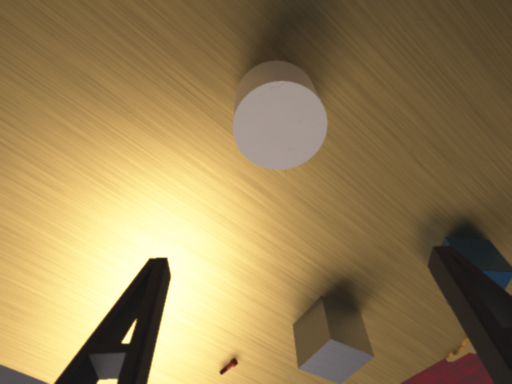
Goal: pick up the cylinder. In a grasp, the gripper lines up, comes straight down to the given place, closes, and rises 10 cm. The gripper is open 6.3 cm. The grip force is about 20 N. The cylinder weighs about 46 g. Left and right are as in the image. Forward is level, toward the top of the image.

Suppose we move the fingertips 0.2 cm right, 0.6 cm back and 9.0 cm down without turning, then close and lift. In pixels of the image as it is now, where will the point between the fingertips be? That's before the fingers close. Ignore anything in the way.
[279, 133]

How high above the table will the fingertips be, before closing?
3.9 cm

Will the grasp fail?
Yes
